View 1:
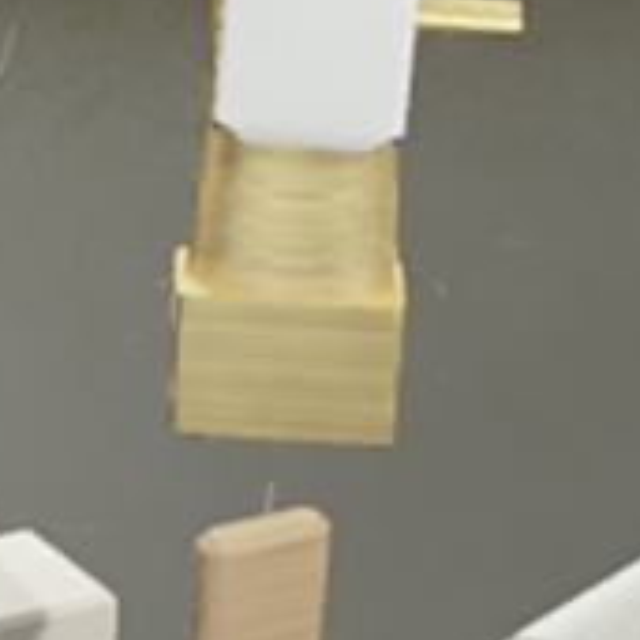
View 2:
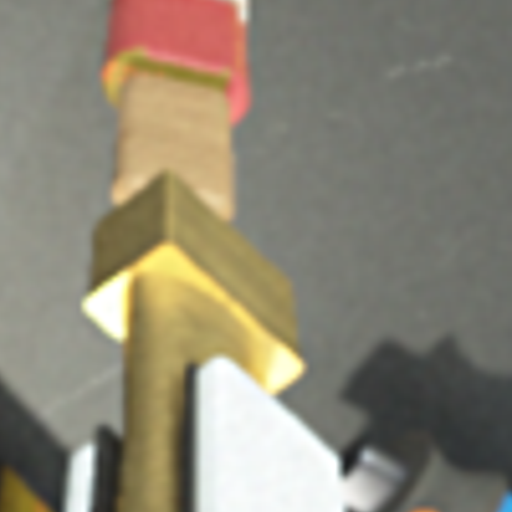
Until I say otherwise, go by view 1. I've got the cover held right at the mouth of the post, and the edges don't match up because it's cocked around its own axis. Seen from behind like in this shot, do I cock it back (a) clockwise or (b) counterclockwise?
b
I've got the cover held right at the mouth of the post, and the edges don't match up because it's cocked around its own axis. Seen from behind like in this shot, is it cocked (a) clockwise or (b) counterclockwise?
a
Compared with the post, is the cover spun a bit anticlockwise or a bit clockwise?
clockwise
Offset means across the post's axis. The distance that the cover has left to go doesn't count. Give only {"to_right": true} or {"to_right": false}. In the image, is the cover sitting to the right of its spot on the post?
{"to_right": true}
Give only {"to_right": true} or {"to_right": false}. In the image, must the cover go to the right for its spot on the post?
{"to_right": false}
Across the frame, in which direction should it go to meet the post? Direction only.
left
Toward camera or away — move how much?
2.6 mm toward the camera.
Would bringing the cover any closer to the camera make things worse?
No
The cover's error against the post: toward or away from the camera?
Away
